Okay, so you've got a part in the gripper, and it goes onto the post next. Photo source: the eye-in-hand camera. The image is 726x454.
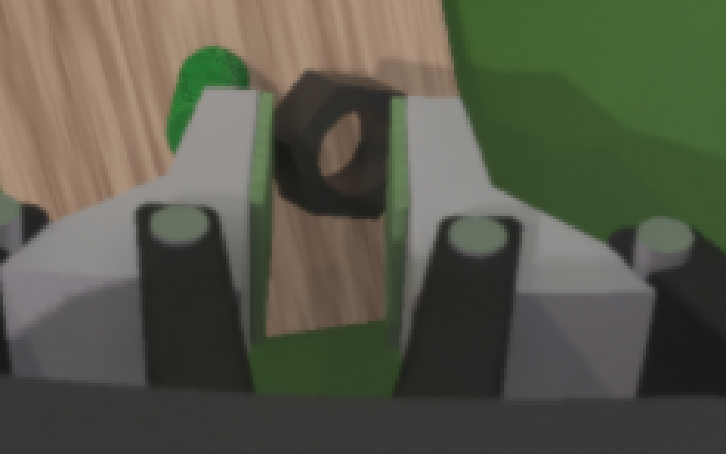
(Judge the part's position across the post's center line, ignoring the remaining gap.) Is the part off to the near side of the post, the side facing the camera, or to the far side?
near
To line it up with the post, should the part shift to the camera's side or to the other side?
the other side
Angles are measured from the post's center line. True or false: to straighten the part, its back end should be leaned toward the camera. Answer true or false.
false
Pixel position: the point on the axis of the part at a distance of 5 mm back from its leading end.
(349, 148)
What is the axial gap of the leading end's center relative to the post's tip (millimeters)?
4 mm
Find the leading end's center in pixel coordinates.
(323, 135)
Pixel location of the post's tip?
(203, 137)
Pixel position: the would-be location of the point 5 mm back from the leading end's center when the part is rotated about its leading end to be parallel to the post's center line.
(323, 160)
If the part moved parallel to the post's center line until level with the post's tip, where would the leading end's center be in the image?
(324, 119)
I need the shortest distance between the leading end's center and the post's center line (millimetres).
12 mm
